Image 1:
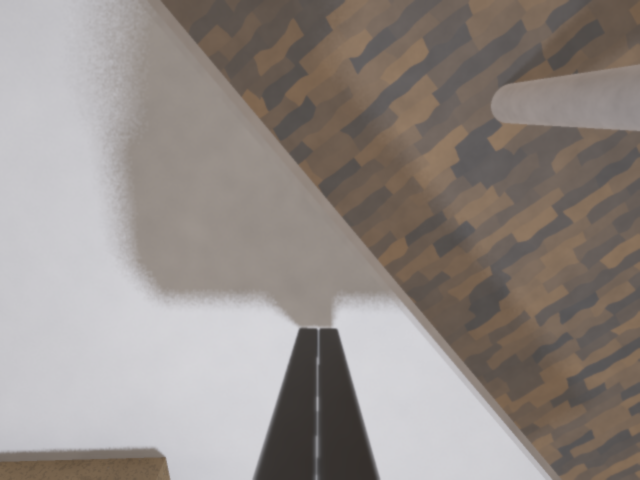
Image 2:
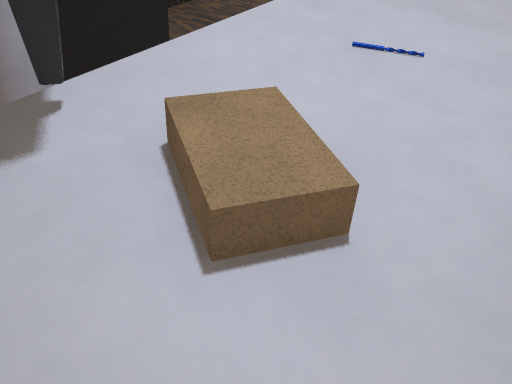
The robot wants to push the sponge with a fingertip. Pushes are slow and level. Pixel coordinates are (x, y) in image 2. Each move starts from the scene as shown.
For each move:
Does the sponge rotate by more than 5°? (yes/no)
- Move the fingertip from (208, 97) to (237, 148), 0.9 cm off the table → no
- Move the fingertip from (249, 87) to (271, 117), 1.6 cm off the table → yes
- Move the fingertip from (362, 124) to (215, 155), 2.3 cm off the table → no
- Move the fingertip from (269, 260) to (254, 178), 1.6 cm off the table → no
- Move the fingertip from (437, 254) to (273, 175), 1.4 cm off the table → no
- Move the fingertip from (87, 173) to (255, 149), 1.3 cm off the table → yes
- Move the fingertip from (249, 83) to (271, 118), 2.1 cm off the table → yes
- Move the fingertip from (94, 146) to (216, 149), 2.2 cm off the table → no
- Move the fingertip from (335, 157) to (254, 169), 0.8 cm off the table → no
